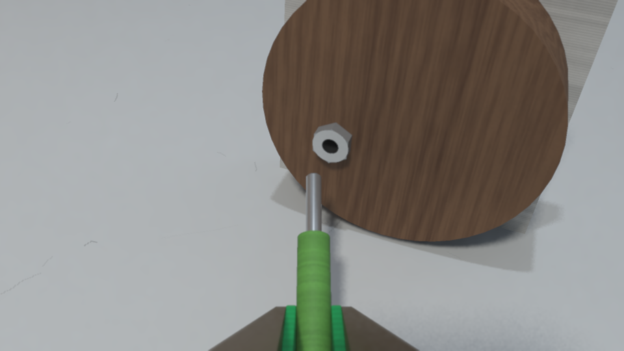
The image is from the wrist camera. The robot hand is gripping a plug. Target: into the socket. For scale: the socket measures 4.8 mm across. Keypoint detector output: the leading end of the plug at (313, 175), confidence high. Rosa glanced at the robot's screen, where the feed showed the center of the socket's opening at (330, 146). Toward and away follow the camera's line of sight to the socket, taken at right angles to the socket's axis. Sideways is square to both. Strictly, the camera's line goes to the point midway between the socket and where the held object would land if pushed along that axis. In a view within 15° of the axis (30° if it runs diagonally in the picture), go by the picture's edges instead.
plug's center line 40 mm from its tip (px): (313, 326)
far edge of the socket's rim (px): (326, 152)
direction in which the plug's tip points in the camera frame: [0.00, -0.85, 0.53]
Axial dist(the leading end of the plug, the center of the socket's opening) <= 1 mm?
no
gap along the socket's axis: 9.7 mm
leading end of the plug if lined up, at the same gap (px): (318, 166)
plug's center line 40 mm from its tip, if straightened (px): (249, 283)
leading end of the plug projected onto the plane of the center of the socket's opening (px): (325, 155)
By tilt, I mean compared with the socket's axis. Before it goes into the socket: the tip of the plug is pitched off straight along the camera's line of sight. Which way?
Toward the lens
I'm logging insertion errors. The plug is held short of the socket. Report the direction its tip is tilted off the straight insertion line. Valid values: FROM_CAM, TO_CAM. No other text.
TO_CAM
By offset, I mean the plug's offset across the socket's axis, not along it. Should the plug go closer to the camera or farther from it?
Closer
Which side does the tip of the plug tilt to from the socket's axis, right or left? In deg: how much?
left, 26°
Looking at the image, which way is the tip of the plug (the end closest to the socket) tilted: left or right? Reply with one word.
left
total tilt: 29°
